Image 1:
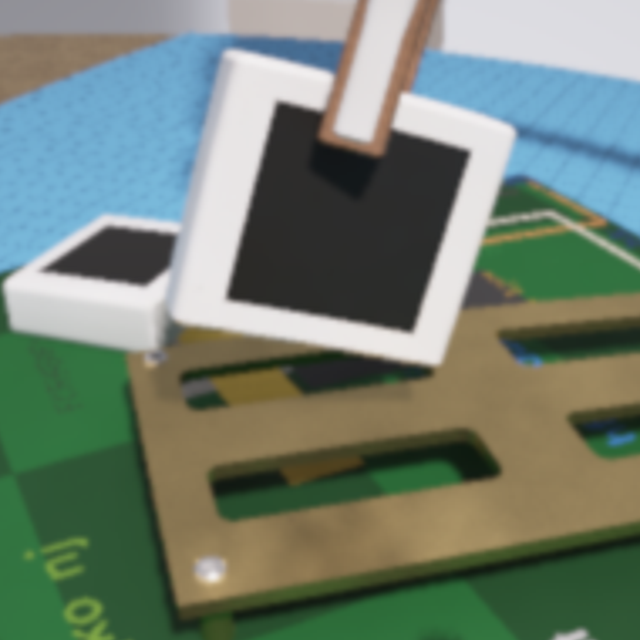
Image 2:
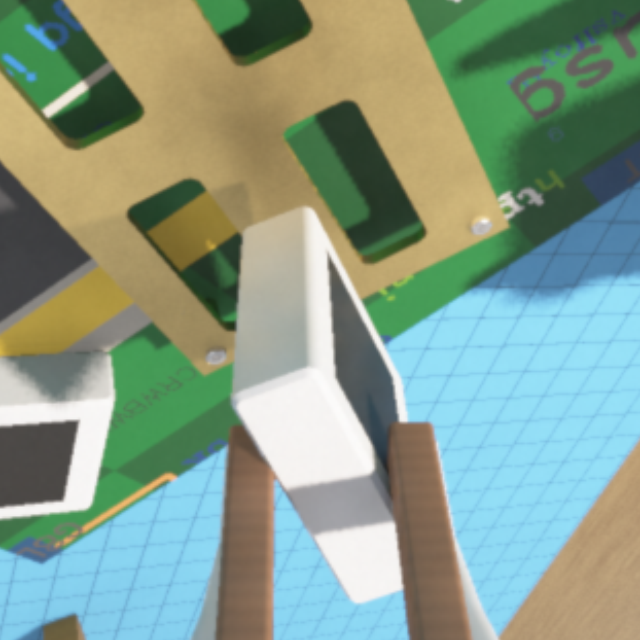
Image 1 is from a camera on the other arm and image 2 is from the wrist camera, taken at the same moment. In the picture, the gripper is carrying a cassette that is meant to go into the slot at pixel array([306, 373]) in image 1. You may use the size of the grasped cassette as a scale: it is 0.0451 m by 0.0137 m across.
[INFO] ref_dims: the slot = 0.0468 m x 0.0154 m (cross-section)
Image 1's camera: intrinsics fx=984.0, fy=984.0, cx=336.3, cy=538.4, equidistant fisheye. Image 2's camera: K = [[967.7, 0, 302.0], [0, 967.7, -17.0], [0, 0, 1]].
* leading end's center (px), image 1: (303, 332)
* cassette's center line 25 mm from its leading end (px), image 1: (344, 184)
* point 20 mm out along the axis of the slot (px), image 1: (305, 275)
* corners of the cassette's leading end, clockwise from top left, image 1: (167, 299), (412, 341), (436, 367), (176, 324)
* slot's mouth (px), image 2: (213, 260)
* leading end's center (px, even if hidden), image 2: (324, 308)
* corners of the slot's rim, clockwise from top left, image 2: (120, 210), (194, 173), (293, 303), (228, 335)
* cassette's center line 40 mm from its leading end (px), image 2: (335, 490)
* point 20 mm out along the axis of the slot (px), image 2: (231, 346)
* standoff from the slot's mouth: 18 mm
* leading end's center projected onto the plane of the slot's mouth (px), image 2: (301, 234)
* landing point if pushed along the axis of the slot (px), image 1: (304, 426)

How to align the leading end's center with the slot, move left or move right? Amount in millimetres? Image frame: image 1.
0 mm

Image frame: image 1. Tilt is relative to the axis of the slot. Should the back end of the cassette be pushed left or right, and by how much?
Left, 16°

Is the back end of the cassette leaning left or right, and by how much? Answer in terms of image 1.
Right, 16°

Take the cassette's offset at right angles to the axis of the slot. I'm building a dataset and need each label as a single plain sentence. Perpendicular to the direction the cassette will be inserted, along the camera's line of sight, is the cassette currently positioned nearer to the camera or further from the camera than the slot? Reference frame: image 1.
It is positioned nearer to the camera.

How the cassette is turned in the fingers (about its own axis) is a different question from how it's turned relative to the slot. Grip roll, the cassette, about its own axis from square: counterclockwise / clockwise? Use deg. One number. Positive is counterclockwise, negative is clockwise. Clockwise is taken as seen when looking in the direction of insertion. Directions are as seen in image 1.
23

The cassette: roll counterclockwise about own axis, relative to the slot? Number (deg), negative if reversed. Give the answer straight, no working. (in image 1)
-1

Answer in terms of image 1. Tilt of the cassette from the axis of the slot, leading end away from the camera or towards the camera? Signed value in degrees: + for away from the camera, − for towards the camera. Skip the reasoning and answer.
-10

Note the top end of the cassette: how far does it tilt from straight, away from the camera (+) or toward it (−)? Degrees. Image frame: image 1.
10°

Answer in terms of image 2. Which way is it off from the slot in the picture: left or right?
Right

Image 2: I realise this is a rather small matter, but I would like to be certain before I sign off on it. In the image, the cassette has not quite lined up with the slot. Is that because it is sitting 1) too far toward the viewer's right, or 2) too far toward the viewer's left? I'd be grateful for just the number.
1
